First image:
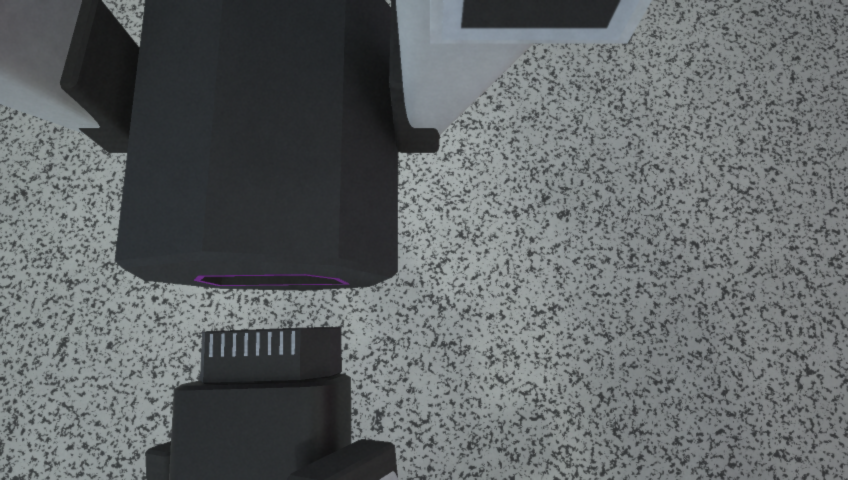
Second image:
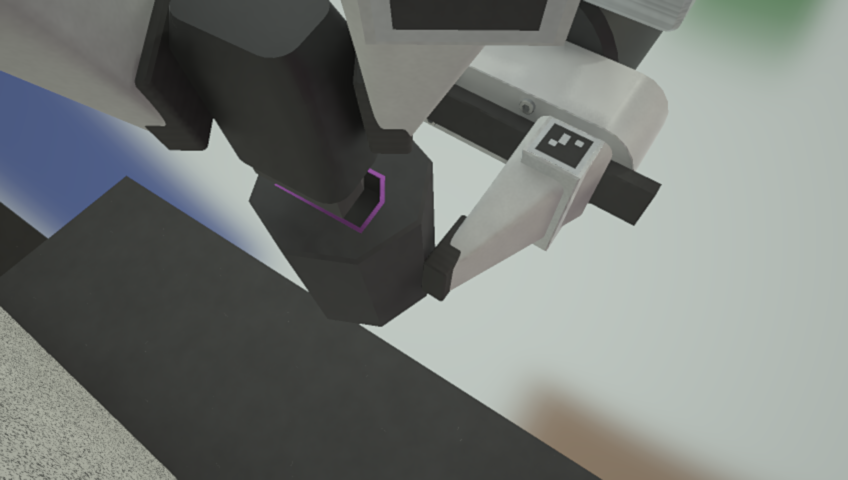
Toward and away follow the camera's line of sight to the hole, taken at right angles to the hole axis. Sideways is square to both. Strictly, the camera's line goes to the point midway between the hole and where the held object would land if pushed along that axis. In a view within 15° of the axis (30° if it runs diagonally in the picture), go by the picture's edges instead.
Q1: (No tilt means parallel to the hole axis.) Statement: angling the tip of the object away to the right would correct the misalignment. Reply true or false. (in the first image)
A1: true

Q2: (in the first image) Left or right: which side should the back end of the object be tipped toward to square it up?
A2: Left

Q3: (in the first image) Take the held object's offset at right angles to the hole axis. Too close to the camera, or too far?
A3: Too far.
